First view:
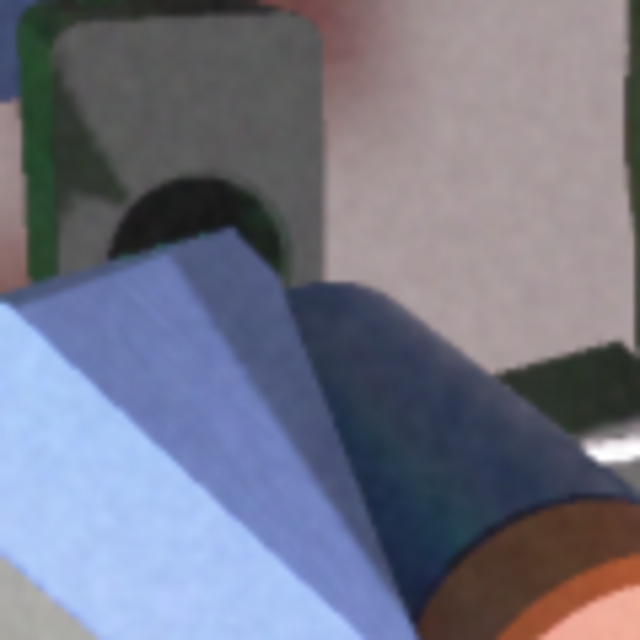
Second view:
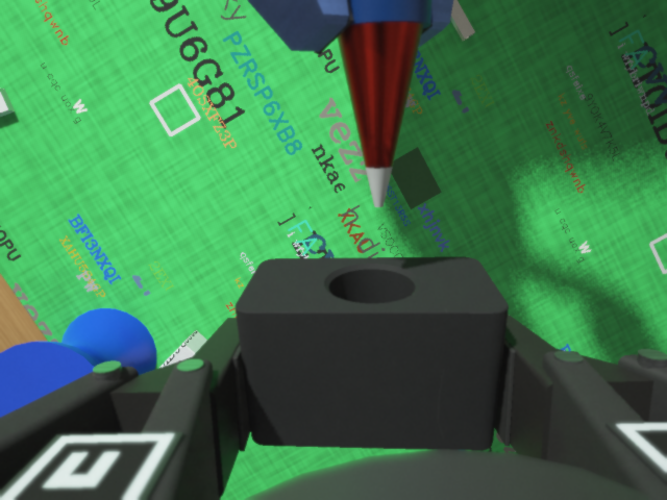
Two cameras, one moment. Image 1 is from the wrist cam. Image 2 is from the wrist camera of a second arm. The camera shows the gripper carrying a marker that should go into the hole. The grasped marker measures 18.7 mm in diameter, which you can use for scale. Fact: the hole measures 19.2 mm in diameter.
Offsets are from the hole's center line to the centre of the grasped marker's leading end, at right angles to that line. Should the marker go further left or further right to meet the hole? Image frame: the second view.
left
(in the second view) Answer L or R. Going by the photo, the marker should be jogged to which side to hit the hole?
L
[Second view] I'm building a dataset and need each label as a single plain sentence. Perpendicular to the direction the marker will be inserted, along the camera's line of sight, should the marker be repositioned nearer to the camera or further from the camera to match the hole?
It should be repositioned nearer to the camera.
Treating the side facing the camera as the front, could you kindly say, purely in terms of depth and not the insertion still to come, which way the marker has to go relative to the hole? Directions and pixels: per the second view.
Toward the front
